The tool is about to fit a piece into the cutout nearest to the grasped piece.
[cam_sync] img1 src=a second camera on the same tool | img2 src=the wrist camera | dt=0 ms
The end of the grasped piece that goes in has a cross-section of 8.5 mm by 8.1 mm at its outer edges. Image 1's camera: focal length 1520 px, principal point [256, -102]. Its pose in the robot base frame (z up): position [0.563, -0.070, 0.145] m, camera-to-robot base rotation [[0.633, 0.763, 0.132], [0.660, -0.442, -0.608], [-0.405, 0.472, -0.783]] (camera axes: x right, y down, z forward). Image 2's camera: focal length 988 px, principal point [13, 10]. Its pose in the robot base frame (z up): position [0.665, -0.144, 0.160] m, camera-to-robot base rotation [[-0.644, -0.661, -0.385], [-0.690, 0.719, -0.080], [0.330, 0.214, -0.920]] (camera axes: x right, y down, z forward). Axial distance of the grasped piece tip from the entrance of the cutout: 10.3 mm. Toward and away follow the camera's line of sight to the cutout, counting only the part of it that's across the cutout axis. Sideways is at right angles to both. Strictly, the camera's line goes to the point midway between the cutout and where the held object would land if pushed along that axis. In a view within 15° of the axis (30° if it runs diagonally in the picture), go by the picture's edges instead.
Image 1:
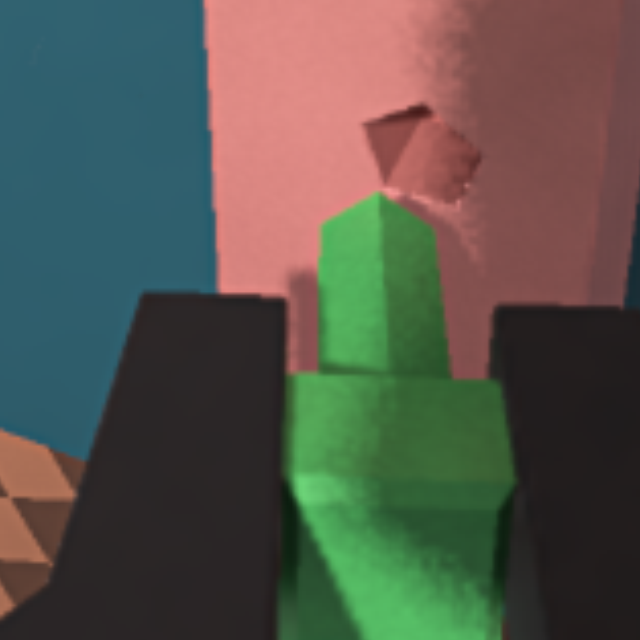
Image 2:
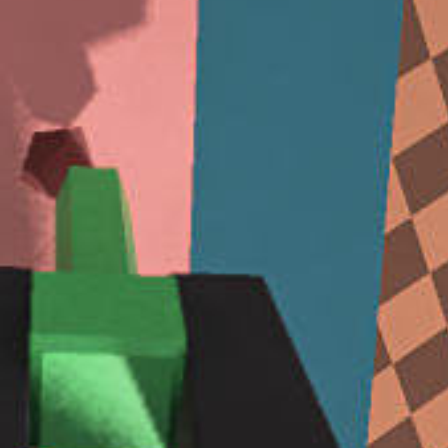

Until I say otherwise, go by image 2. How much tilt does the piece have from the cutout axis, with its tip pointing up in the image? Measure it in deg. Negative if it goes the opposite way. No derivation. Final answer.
22
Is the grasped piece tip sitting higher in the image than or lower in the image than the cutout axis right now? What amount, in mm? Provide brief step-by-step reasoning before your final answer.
Tip at [92, 194], cutout at [58, 162]
Gap along the axis ≈ 10.3 mm
Pushed straight in, it lands at [58, 162]
Its miss has a component of 0.4 px up in the image
Scale that way ≈ 8.22 px/mm
Offset = 0.4 / 8.22 = 0.0 mm
Answer: 0.0 mm
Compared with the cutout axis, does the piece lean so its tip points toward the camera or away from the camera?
away
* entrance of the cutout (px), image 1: [420, 157]
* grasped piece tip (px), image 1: [376, 242]
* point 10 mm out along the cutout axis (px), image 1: [377, 239]
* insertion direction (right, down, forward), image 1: [0.41, -0.47, 0.78]
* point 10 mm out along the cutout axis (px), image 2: [91, 194]
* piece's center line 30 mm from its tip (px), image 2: [104, 389]
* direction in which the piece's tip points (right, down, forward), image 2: [0.04, -0.37, 0.93]
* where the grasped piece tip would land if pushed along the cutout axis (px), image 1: [420, 158]
